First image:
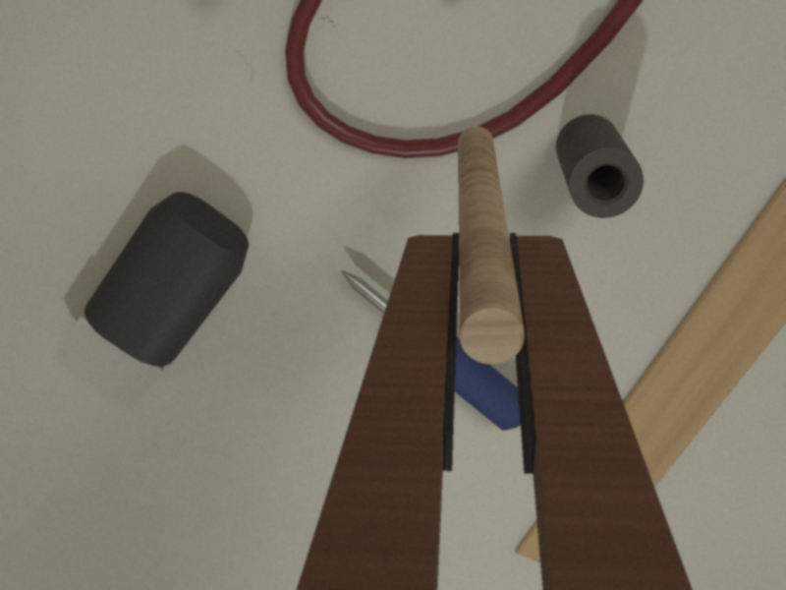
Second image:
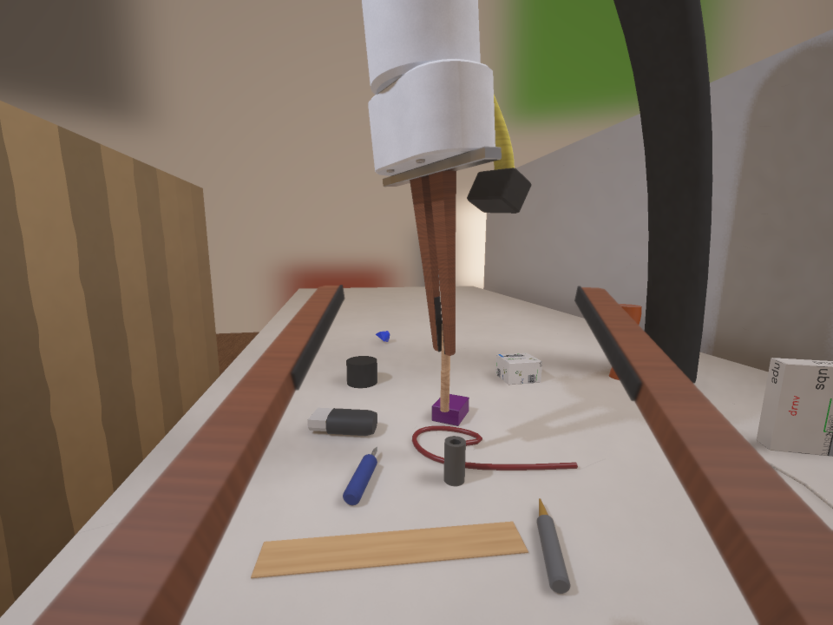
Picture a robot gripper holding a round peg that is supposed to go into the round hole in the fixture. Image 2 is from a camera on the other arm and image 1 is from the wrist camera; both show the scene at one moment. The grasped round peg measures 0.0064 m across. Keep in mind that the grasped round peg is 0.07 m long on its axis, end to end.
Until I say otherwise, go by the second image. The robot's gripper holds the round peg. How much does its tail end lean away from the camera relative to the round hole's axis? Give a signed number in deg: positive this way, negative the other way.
-1

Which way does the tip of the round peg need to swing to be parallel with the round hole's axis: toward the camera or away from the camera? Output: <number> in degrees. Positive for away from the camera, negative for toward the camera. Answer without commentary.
-1

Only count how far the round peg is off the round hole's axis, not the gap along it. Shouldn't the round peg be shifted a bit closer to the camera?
Yes

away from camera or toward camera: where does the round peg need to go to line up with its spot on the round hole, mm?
toward camera, 26.0 mm
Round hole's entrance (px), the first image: (606, 183)
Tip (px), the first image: (475, 144)
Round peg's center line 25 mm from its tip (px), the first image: (479, 189)
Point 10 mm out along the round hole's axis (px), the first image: (614, 200)
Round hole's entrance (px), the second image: (455, 441)
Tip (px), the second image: (444, 410)
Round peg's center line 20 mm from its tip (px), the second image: (445, 383)
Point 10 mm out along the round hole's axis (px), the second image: (455, 427)
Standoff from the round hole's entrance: 9.4 mm
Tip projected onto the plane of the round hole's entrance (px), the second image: (444, 422)
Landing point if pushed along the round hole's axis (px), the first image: (475, 131)

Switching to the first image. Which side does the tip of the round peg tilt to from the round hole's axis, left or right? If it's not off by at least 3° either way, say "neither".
neither

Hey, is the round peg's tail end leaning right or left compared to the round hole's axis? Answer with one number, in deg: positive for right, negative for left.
1
